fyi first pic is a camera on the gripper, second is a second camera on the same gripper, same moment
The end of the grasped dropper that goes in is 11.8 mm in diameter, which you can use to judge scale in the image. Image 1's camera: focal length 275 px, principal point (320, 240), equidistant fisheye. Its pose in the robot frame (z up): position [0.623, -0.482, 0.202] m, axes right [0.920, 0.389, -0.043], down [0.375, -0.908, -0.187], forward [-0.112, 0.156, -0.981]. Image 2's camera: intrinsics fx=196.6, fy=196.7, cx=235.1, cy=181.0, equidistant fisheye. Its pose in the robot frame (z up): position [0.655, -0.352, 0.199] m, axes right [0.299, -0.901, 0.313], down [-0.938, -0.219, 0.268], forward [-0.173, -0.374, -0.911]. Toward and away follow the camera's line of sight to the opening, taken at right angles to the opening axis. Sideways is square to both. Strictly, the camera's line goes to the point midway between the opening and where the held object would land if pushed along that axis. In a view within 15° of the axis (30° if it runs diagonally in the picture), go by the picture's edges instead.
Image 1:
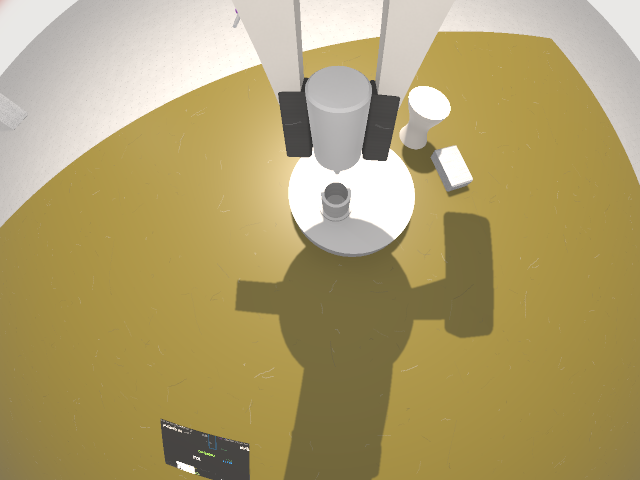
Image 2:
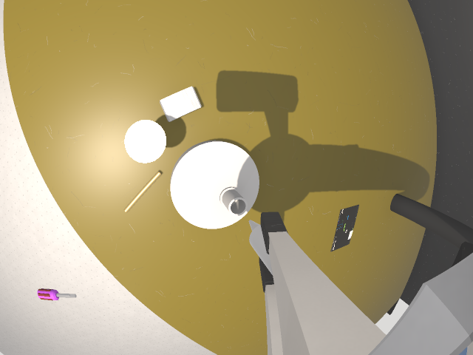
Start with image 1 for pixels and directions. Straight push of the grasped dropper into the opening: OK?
Yes. It's lined up and straight, so slide it straight in.
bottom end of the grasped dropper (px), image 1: (337, 172)
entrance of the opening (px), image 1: (336, 193)
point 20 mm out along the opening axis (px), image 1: (336, 180)
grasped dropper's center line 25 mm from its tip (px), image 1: (337, 148)
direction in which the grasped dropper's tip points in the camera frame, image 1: [0.05, 0.19, 0.98]
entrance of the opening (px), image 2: (238, 206)
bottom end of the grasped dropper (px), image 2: (250, 221)
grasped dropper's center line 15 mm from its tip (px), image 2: (257, 230)
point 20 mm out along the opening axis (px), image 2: (246, 216)
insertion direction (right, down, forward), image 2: [-0.31, -0.27, 0.91]
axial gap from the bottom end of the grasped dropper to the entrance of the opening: 0.030 m
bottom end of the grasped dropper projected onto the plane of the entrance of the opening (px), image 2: (237, 206)
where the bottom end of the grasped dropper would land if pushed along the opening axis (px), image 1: (336, 192)
